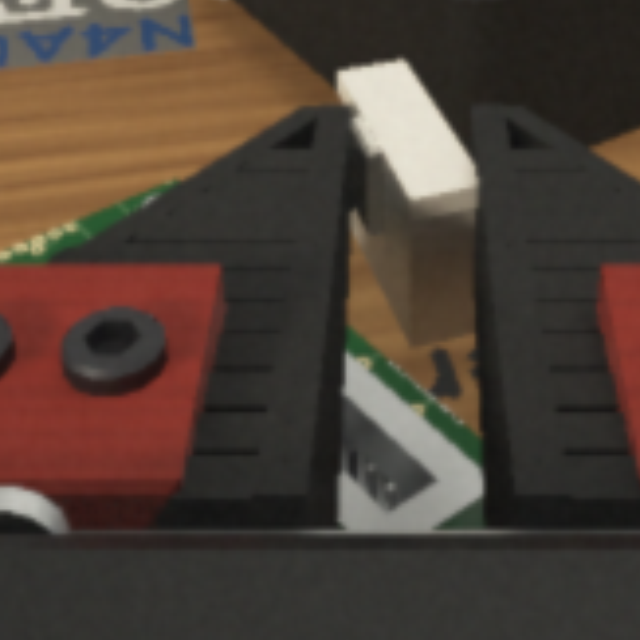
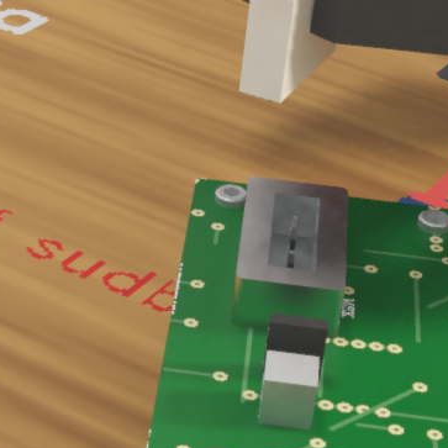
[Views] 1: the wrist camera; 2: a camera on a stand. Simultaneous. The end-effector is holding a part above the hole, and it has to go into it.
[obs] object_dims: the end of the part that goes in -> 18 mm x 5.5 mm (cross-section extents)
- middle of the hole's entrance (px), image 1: x=351, y=437
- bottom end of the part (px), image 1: x=407, y=277
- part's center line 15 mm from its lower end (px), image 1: x=407, y=131
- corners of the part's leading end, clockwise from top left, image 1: x=347, y=223, x=404, y=212, x=474, y=336, x=410, y=351
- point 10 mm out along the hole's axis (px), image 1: x=348, y=359
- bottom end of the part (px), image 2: x=288, y=72
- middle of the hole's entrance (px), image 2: x=294, y=230
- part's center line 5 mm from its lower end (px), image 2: x=293, y=35
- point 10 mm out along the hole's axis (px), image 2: x=304, y=163
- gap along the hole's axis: 20 mm
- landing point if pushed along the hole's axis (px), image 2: x=269, y=211
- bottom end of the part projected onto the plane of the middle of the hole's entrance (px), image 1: x=407, y=444
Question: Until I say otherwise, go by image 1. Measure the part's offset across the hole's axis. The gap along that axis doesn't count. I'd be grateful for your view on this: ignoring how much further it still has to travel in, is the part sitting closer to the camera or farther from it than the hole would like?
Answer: closer
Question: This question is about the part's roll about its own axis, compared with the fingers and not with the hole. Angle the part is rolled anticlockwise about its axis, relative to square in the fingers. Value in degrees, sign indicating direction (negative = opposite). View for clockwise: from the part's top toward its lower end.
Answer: 19
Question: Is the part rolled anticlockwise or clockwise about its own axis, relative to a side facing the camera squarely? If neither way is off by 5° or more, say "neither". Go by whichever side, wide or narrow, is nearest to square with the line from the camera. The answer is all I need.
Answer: anticlockwise
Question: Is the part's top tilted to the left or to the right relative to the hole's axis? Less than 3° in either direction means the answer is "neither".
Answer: neither
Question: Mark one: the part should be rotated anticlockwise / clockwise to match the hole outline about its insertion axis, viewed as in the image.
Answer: anticlockwise
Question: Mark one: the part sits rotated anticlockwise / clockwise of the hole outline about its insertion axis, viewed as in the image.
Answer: clockwise
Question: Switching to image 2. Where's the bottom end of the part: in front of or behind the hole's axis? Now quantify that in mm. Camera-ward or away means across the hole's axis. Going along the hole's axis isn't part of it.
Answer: behind, 4 mm
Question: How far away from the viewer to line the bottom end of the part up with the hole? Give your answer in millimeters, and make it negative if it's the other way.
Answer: -4
